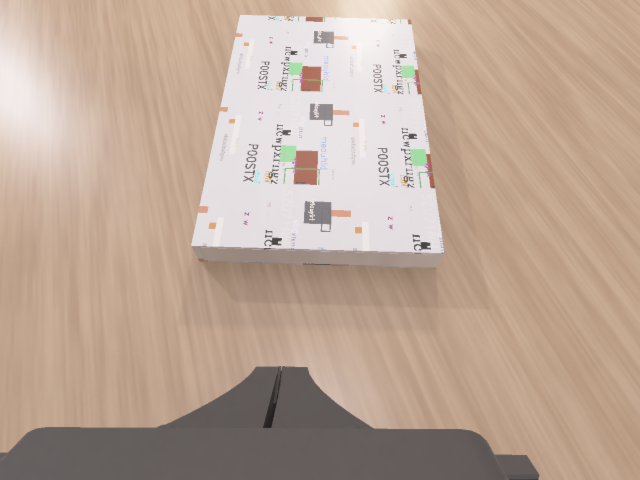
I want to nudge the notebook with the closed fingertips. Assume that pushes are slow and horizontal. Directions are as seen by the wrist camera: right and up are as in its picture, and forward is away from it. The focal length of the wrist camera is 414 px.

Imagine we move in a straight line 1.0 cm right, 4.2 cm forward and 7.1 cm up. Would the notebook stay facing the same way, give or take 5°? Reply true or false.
true

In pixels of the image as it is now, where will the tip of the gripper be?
(315, 167)

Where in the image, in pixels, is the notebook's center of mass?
(322, 121)

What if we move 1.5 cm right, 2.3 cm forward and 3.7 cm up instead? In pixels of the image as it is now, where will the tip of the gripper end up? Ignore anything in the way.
(330, 251)

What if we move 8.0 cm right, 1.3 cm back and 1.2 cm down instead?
(569, 432)
